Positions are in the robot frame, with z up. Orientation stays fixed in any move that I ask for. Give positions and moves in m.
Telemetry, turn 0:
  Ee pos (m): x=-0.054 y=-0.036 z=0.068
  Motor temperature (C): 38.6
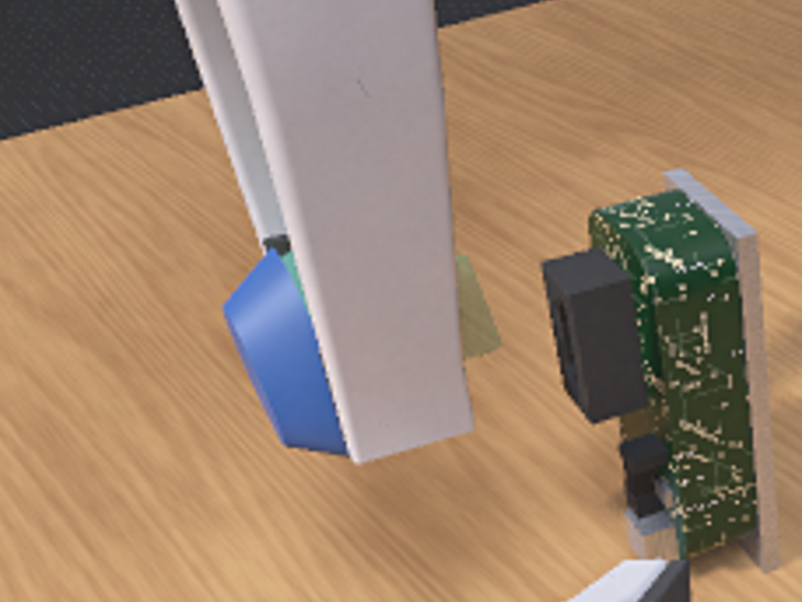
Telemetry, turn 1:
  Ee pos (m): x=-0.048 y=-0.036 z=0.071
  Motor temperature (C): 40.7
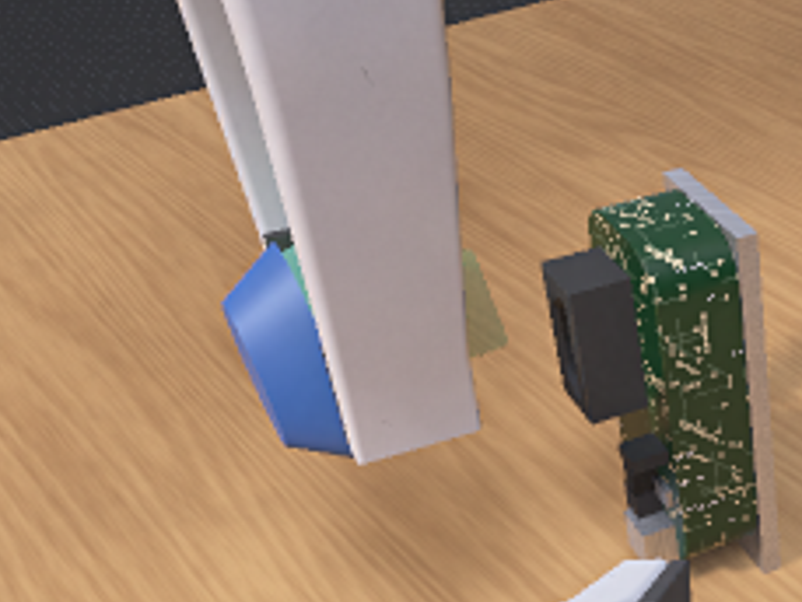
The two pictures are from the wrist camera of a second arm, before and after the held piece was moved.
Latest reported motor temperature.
40.7 C

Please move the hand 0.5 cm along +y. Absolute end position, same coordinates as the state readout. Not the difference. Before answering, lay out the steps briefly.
Now at x=-0.048 y=-0.036 z=0.071
Move by x=0.000 y=0.005 z=0.000
x: -0.048 + 0.000 = -0.048
y: -0.036 + 0.005 = -0.031
z: 0.071 + 0.000 = 0.071
=> x=-0.048 y=-0.031 z=0.071

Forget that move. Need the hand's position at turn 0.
x=-0.054 y=-0.036 z=0.068
